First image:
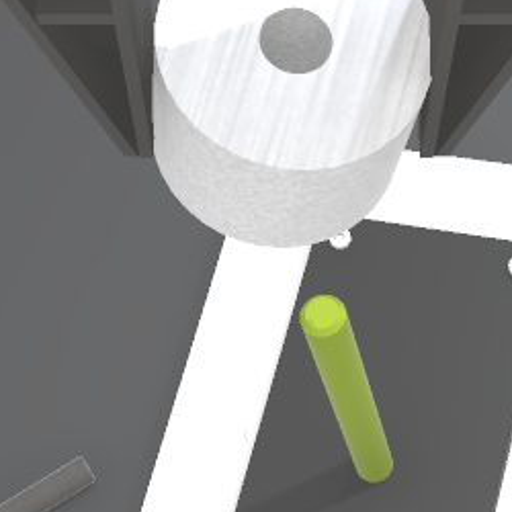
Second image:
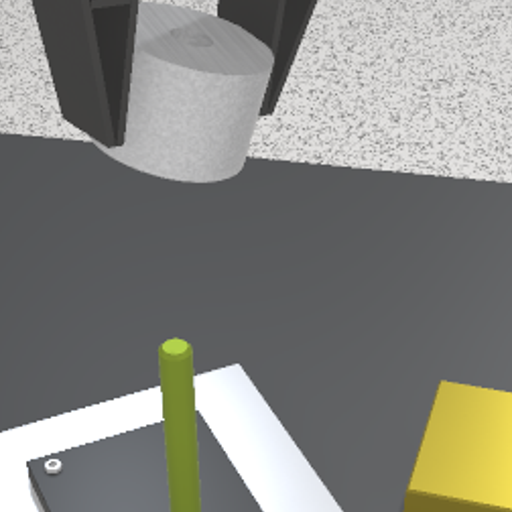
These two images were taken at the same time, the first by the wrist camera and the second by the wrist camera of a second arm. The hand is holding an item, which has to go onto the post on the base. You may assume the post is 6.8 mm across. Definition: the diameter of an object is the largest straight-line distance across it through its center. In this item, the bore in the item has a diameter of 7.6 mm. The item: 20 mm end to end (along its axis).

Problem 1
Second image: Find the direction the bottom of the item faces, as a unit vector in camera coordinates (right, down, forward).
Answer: [-0.26, 0.79, 0.55]
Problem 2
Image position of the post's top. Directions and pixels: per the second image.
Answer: [174, 346]
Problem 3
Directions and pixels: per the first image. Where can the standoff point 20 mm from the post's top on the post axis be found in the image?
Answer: [298, 245]
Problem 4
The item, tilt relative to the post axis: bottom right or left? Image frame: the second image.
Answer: Left
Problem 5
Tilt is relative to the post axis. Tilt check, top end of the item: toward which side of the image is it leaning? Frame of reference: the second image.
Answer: Right
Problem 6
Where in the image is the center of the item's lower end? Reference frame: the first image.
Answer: [276, 132]
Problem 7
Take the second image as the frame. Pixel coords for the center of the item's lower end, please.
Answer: [164, 142]
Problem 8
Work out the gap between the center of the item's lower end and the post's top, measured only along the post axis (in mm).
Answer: 44.2
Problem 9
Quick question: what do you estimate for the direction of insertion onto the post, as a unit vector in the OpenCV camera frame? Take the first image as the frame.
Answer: [0.18, 0.33, 0.93]
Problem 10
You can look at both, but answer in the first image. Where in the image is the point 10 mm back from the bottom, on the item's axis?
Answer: [285, 88]
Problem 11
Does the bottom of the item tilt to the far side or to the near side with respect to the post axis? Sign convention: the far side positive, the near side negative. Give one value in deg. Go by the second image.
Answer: -5
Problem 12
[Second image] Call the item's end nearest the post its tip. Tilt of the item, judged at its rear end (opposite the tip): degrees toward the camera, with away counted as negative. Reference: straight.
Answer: -5°
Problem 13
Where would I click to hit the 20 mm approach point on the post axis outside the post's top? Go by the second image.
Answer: [169, 262]
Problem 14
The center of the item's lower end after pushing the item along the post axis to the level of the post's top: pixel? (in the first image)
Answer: [332, 304]
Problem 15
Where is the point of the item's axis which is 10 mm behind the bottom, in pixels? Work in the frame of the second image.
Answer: [178, 90]
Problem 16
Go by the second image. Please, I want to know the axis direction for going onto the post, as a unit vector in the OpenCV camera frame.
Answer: [0.02, 0.76, 0.65]
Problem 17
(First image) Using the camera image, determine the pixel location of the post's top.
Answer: [321, 312]
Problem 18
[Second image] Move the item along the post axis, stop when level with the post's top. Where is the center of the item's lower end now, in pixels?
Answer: [177, 340]
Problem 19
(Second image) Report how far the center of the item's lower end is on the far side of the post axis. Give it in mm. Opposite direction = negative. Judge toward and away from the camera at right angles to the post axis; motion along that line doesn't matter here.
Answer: +1.9
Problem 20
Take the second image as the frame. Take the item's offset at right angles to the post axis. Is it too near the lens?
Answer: No
